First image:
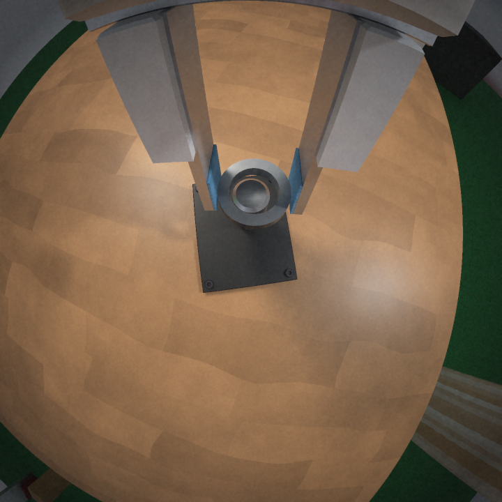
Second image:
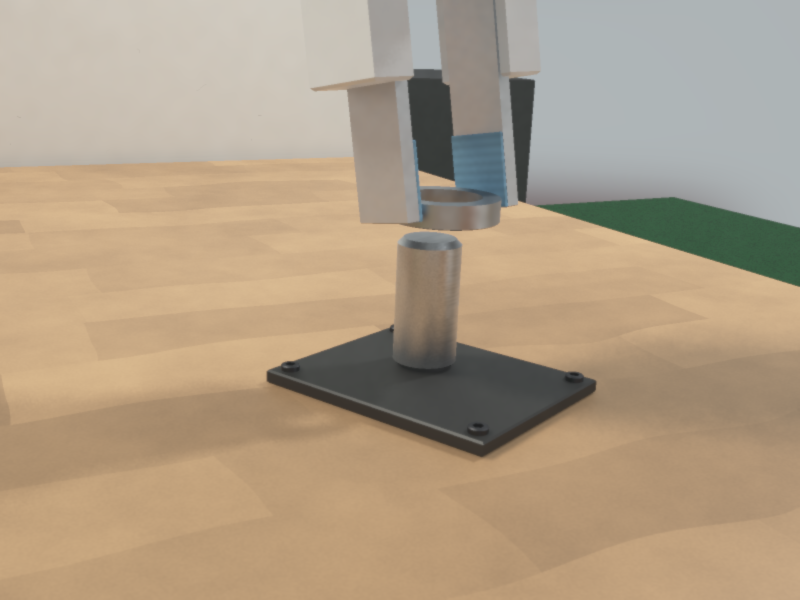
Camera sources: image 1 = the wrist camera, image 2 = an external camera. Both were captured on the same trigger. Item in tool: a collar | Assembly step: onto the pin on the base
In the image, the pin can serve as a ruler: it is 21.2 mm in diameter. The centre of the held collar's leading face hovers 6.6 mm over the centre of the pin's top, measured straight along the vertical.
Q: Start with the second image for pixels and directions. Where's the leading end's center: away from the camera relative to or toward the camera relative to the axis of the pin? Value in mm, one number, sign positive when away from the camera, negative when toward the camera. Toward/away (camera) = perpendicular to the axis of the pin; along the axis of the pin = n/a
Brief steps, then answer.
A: The second image: leading end at (442,219), pin at (430,237)
The first image: leading end at (253,195), pin at (251,193)
Let g be the gap along the axis, d the offset away from the second image's camera, and s the offset to the right in the second image
s ≈ 3.8 mm
In the second image it looks 6.0 mm out along the axis: 0.98 g + 0.21 d = 6.0
In the first image it looks 1.4 mm across the axis (right is positive): 0.68 d + 0.73 s = 1.4
Solving: g = 6.6 mm, d = -2.0 mm
=> -2.0
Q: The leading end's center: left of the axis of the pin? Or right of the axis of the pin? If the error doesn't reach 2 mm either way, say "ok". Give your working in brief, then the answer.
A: Leading end at (442,219), pin at (430,237)
Gap along the axis ≈ 6.6 mm
Pushed straight on, it lands at (441,239)
Its miss has a component of 11.6 px right
Scale that way ≈ 3.08 px/mm
Offset = 11.6 / 3.08 = 3.8 mm
=> right
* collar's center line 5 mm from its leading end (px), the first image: (254,192)
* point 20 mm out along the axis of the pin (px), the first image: (252,177)
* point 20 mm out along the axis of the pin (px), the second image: (433,176)
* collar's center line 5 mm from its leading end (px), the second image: (443,203)
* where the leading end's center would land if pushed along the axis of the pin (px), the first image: (253,200)
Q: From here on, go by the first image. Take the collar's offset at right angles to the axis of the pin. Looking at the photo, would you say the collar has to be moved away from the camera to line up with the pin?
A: Yes
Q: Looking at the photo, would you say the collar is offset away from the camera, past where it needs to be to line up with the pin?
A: No
